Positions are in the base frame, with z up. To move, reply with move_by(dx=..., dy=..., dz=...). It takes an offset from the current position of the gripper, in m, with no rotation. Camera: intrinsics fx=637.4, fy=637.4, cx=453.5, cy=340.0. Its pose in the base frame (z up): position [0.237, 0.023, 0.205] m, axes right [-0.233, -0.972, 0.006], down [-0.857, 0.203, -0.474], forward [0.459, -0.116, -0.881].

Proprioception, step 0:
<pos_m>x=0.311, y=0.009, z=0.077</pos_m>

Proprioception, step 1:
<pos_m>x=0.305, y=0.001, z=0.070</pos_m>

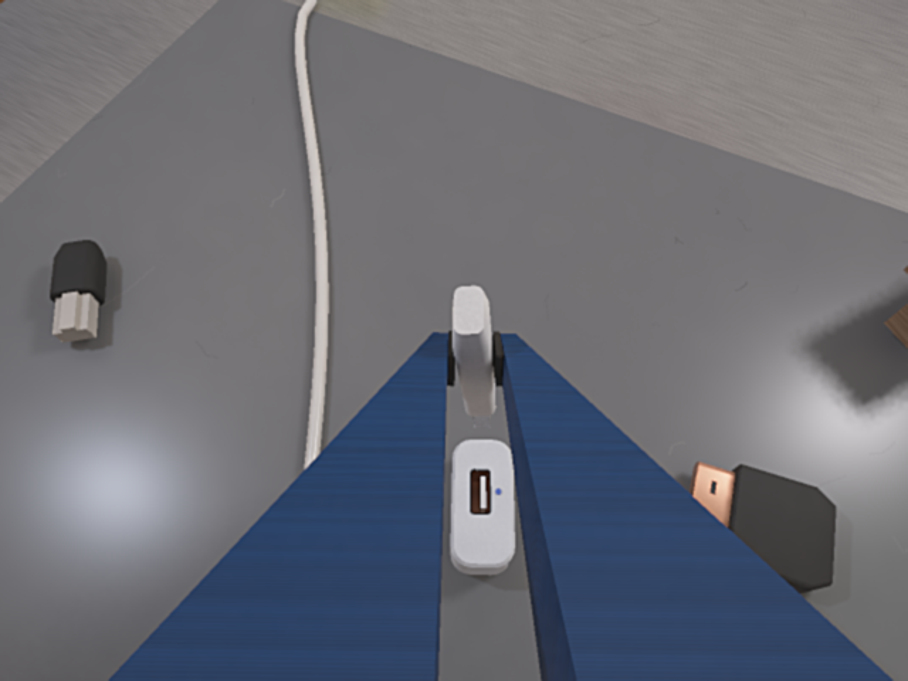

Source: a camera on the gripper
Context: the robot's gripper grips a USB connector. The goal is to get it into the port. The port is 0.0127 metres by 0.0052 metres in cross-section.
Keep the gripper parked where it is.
move_by(dx=0.000, dy=0.000, dz=0.000)

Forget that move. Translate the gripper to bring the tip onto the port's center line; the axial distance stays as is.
move_by(dx=-0.017, dy=0.004, dz=0.000)
